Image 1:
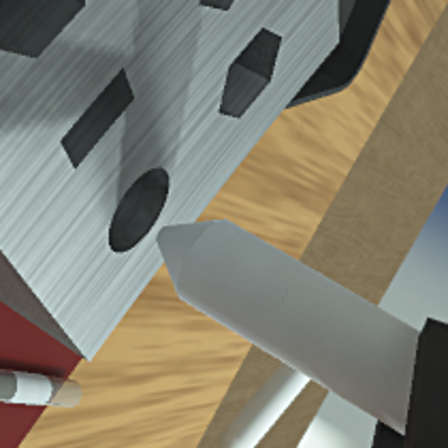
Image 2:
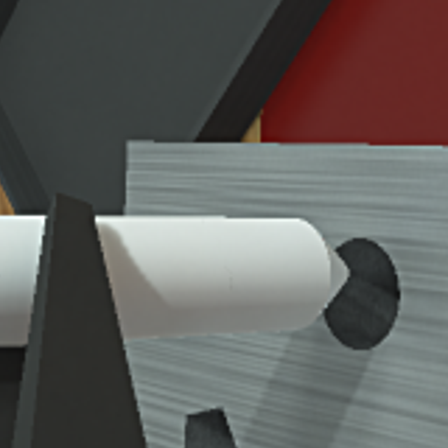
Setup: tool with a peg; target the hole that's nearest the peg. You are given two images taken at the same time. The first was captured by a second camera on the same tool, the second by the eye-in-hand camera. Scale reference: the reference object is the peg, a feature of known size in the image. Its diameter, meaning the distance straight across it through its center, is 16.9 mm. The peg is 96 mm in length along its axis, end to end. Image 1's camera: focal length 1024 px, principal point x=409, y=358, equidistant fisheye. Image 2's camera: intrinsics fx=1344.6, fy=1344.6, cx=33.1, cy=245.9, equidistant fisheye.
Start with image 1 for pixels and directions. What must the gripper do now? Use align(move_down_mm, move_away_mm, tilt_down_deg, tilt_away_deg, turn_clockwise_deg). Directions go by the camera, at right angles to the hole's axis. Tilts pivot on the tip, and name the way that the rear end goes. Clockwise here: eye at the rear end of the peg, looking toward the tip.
align(-1.6, -3.1, 0, 0, 0)
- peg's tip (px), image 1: x=161, y=234
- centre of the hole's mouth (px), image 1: x=139, y=210
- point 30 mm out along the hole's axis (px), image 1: x=271, y=290
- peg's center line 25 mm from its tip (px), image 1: x=271, y=299
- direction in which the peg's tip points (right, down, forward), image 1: [-0.85, -0.50, 0.15]
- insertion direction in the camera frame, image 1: [-0.85, -0.51, 0.15]
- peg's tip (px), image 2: x=340, y=273
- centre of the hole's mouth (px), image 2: x=359, y=294
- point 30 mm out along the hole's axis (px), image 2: x=213, y=297
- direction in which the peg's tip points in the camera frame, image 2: [0.86, -0.01, 0.51]
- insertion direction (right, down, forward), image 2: [0.85, 0.00, 0.52]
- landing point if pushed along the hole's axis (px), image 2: x=363, y=272
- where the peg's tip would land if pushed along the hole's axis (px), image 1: x=141, y=221
